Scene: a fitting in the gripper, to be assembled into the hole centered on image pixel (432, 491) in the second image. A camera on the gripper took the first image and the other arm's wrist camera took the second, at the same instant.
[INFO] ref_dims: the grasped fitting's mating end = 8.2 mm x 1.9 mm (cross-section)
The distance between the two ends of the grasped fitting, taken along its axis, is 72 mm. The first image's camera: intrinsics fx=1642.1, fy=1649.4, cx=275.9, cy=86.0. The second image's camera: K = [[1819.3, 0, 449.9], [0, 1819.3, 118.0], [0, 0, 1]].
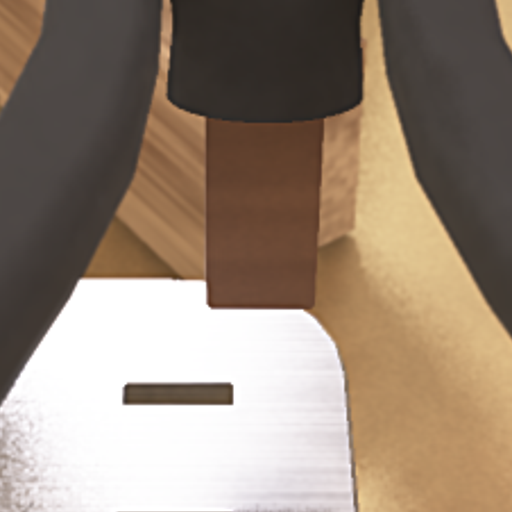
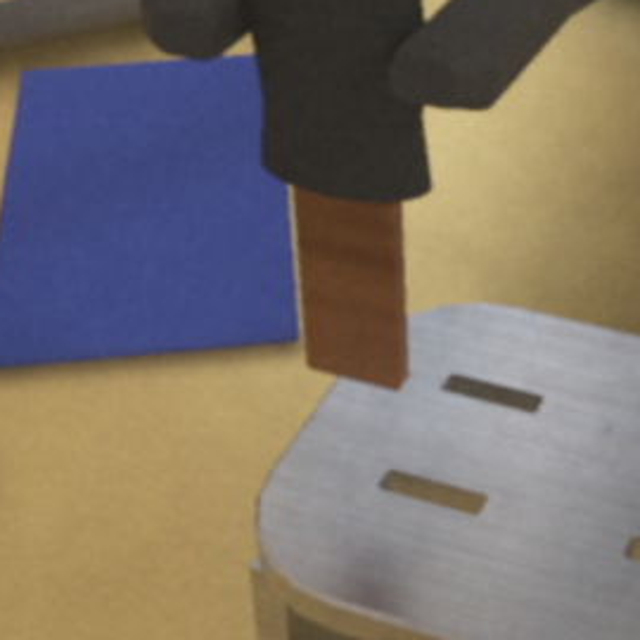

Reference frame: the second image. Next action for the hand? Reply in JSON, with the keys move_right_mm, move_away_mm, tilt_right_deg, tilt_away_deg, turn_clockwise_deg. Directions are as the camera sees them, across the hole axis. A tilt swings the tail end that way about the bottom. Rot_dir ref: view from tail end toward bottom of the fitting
{"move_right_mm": 5.5, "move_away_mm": -3.0, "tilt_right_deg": 0, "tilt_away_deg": 0, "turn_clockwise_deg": 0}
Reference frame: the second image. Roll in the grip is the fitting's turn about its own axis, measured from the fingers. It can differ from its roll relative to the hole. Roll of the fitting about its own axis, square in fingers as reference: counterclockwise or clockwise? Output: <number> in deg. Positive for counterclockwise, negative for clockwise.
0
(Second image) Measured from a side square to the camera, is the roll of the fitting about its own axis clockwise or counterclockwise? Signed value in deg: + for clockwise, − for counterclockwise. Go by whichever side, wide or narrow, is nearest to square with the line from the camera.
27
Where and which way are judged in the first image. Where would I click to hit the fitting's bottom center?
(260, 300)
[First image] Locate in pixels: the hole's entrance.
(178, 394)
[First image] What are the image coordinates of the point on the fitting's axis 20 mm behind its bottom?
(265, 82)
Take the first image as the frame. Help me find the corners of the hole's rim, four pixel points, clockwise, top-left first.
(122, 382), (234, 382), (234, 406), (120, 406)
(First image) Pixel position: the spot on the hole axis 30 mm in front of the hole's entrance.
(173, 80)
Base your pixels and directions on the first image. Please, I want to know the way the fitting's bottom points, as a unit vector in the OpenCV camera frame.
[-0.02, 0.82, 0.57]
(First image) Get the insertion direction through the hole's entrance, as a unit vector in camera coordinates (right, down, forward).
[-0.02, 0.82, 0.57]
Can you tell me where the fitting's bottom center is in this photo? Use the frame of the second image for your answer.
(357, 373)
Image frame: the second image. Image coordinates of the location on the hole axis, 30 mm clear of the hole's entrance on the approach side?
(422, 181)
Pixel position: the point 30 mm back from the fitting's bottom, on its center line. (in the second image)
(337, 41)
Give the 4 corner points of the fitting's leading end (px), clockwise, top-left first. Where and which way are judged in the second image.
(318, 355), (407, 378), (398, 391), (308, 368)
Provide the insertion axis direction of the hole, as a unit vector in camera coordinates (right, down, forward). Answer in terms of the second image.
[0.02, 0.85, 0.52]
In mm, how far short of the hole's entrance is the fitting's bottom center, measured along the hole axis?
10.1 mm
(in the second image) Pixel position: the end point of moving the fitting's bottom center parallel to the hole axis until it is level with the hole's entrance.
(363, 469)
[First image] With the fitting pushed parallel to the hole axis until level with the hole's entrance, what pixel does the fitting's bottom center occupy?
(257, 397)
